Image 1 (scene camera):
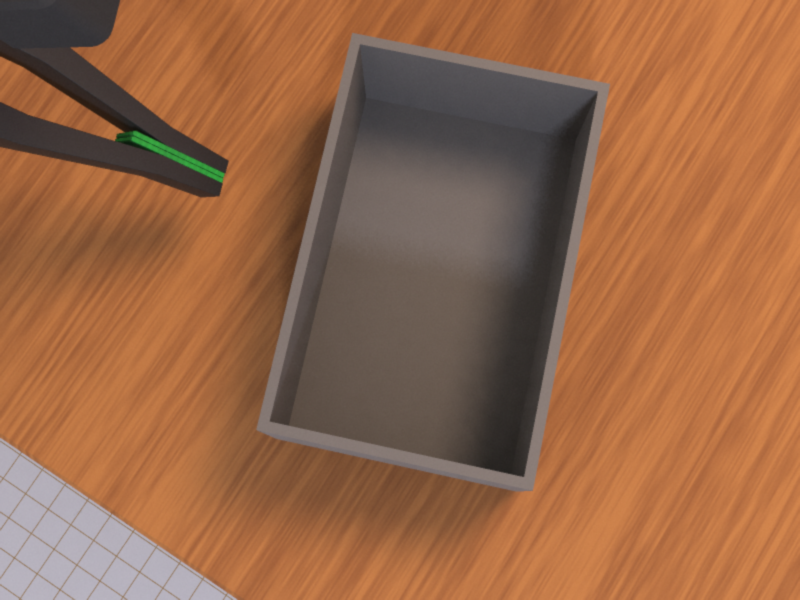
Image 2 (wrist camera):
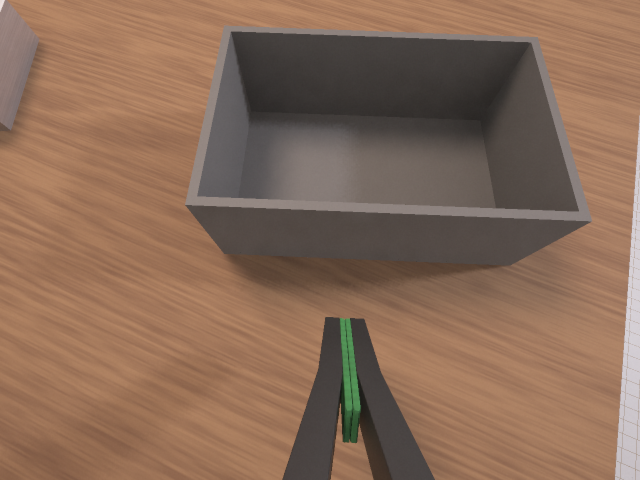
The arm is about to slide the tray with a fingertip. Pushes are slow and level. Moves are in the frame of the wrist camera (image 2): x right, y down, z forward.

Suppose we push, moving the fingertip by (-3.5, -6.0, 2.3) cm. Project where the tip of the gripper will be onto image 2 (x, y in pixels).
(264, 189)

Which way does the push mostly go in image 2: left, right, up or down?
up

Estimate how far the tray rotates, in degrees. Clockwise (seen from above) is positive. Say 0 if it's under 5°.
14
